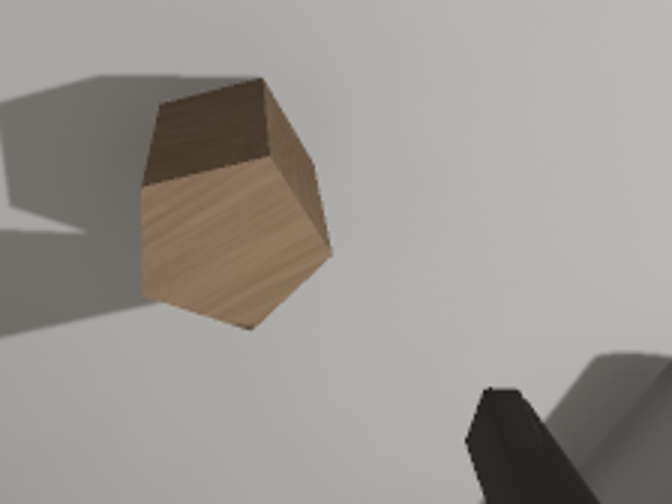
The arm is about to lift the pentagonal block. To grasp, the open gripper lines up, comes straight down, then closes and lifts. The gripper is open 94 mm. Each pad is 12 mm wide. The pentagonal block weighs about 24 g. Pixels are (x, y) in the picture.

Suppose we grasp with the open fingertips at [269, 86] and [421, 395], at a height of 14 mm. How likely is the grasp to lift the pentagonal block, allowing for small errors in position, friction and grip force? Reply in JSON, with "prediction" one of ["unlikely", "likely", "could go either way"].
{"prediction": "unlikely"}
